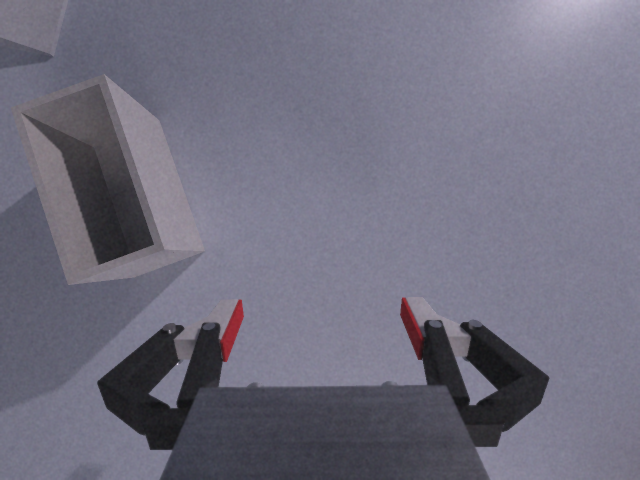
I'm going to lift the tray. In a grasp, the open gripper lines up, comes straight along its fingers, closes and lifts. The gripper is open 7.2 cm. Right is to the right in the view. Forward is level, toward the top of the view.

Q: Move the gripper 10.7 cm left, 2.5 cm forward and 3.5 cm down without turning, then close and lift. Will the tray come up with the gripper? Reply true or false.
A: true
